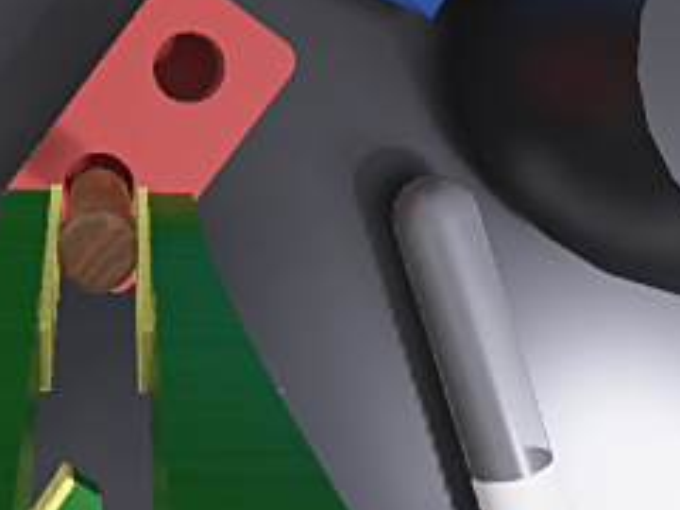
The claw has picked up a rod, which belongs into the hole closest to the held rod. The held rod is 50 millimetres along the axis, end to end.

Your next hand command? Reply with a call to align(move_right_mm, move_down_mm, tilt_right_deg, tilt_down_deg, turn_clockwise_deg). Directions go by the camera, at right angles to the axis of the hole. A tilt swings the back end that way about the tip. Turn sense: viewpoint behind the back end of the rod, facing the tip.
align(0.0, -0.3, 0, 0, 0)
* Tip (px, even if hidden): (99, 197)
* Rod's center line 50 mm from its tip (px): (97, 253)
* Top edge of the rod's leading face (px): (99, 172)
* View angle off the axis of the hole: 6°
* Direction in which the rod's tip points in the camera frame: [-0.01, -0.08, 1.00]
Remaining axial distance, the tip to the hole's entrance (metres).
Unclear from nearly end-on: probably 0.000 to 0.019 m. A side view would settle it.
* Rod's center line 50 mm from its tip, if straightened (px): (97, 254)
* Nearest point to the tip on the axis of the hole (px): (98, 195)
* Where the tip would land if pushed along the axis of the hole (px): (99, 190)
